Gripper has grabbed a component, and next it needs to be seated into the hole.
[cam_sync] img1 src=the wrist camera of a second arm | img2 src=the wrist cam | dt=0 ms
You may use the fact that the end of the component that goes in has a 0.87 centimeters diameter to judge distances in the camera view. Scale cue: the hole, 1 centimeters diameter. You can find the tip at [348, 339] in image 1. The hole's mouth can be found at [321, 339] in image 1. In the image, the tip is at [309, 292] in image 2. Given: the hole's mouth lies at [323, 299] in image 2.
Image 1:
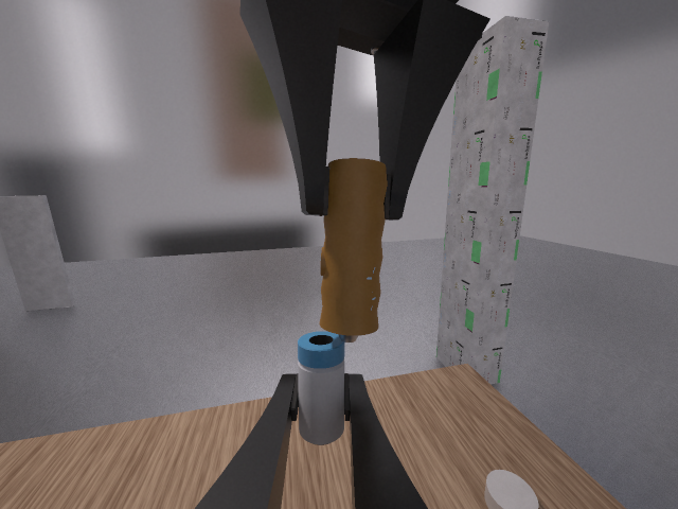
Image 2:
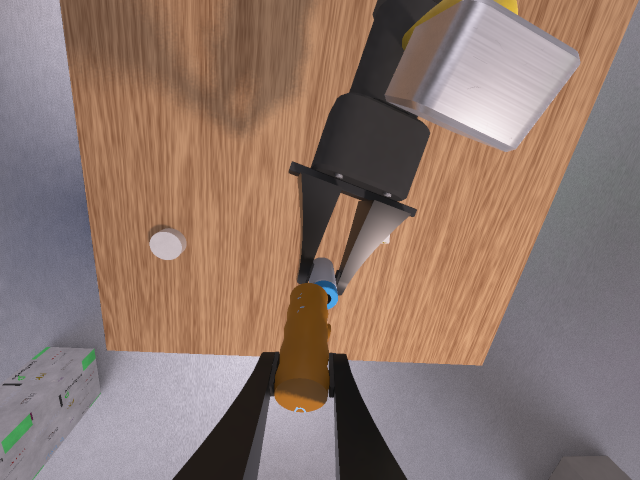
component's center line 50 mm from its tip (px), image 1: [354, 212]
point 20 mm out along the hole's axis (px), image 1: [320, 291]
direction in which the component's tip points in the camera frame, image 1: [-0.05, 1.00, 0.09]
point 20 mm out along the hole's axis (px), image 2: [325, 321]
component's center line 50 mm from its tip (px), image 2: [304, 359]
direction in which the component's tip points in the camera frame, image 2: [0.01, -0.44, 0.90]
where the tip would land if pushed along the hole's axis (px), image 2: [309, 291]
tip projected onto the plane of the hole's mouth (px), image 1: [348, 342]

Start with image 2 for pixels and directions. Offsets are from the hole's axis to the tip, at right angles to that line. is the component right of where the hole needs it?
no

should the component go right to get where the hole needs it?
yes

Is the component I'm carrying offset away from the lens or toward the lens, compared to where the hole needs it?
It's offset toward the lens.

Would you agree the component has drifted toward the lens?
Yes

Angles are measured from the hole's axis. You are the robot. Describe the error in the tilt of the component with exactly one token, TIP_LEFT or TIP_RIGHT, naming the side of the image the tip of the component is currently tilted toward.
TIP_RIGHT

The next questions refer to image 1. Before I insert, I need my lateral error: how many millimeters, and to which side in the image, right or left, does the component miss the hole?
10.9 mm, right

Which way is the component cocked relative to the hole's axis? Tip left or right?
left

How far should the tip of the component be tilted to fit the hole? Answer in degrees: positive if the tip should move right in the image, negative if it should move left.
+3°
